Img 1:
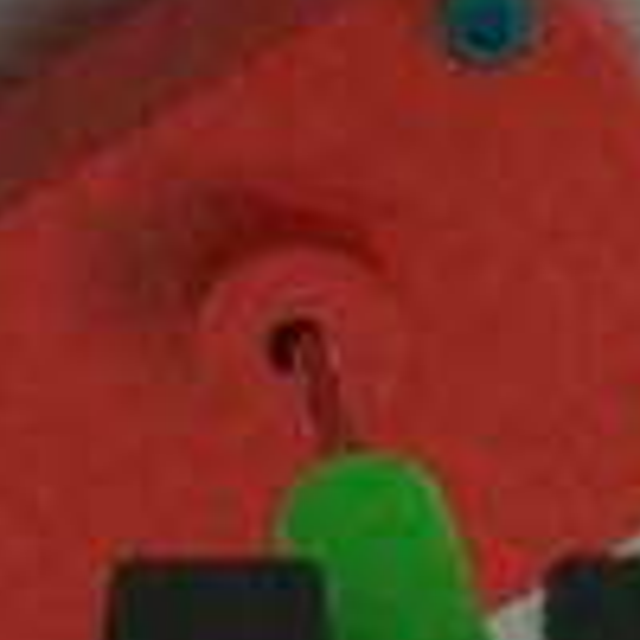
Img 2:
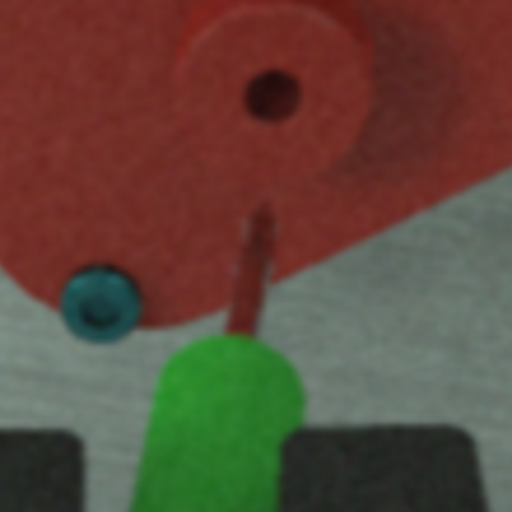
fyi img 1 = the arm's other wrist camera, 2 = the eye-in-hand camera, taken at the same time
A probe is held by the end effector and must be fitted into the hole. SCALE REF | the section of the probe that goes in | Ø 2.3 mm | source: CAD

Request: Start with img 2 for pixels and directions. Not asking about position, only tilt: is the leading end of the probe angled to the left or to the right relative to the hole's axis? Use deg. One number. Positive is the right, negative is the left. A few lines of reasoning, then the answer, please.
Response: Leading end at (265, 202)
30 mm back along its center line: (222, 443)
If it were straight, that would be at (259, 438)
The difference has a component of 36.1 px to the left
At about 17.0 px/mm, that's 36.1 / 17.0 = 2.1 mm
Its tail end leans asin(2.1 / 30) = 4° that way, so its leading end points to the right
Final answer: 4

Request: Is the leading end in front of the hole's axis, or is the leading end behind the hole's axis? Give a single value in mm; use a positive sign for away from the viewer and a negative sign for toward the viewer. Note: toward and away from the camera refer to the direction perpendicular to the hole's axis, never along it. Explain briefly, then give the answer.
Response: Img 2: leading end at (265, 202), hole at (273, 98)
Img 1: leading end at (306, 330), hole at (296, 348)
Let g be the gap along the axis, d the offset away from img 2's camera, and s the offset to the right in img 2
s ≈ -0.4 mm
In img 2 it looks 7.0 mm out along the axis: 0.43 g + 0.9 d = 7.0
In img 1 it looks -1.0 mm out along the axis: 0.45 g - 0.89 d - 0.07 s = -1.0
Solving: g = 6.7 mm, d = 4.6 mm
Final answer: 4.6
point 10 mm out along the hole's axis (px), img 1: (304, 422)
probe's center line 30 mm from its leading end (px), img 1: (375, 572)
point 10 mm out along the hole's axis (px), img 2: (272, 163)
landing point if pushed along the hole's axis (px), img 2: (266, 157)
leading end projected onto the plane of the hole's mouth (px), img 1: (301, 282)

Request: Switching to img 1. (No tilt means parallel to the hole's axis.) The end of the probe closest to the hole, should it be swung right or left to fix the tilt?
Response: It should be swung right.

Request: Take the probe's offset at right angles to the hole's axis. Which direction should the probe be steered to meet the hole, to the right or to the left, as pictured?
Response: It should be steered to the left.

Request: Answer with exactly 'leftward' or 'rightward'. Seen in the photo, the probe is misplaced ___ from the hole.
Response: rightward
